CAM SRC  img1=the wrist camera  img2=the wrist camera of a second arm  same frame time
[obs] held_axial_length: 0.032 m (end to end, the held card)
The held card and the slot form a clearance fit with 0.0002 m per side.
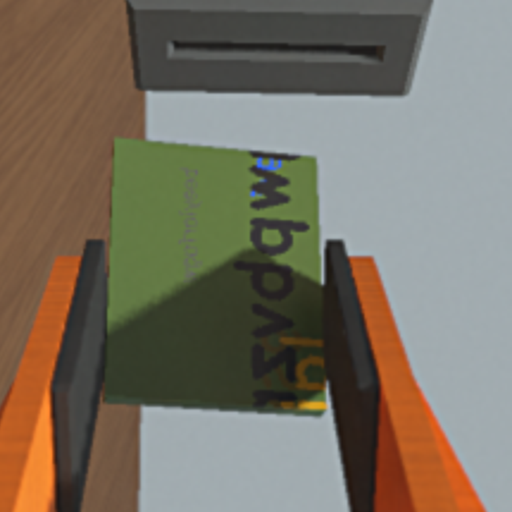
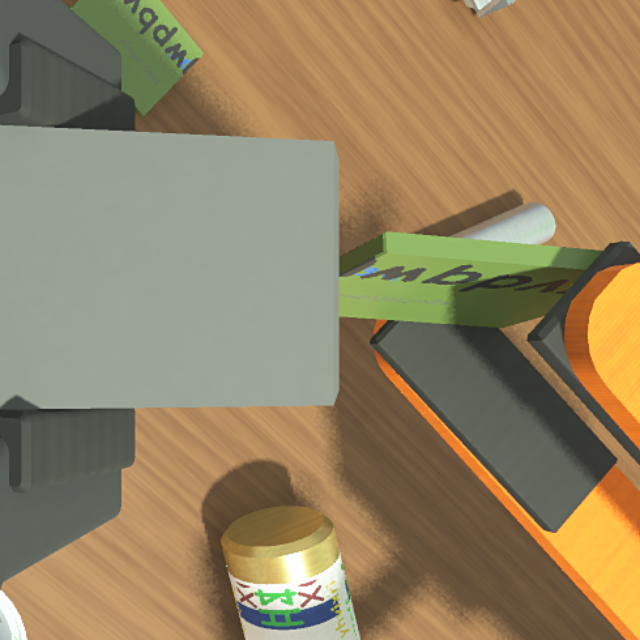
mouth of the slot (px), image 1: (275, 52)
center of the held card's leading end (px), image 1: (215, 150)
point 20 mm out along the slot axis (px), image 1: (274, 204)
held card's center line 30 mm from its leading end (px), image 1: (215, 390)
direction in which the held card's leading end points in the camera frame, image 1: [0.00, -0.90, 0.45]
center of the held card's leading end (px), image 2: (317, 276)
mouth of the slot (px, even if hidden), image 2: (243, 297)
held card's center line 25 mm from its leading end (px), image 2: (526, 292)
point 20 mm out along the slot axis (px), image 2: (429, 299)
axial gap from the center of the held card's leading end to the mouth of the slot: 11.8 mm
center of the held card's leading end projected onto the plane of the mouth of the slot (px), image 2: (213, 274)
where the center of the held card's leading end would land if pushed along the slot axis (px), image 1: (217, 63)

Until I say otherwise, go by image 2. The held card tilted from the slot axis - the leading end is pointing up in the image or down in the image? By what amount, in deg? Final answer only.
up, 3°

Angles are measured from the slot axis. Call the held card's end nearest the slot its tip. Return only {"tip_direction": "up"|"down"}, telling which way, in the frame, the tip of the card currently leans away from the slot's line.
{"tip_direction": "up"}

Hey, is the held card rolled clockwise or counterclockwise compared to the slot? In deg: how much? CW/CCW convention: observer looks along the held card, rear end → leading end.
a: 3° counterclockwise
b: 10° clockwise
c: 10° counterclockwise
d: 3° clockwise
b

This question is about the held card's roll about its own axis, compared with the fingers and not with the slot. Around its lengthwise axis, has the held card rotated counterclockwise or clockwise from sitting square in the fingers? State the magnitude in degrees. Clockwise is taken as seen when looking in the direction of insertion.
clockwise, 10°

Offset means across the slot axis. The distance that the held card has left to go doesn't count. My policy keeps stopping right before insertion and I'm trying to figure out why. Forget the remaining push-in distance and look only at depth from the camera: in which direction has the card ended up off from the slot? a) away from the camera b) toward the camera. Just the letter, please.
a

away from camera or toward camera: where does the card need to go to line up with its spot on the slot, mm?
toward camera, 7.1 mm

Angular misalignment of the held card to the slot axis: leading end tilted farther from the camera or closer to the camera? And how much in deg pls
farther, 2°

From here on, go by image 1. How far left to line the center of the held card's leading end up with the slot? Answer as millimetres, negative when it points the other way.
-6.9
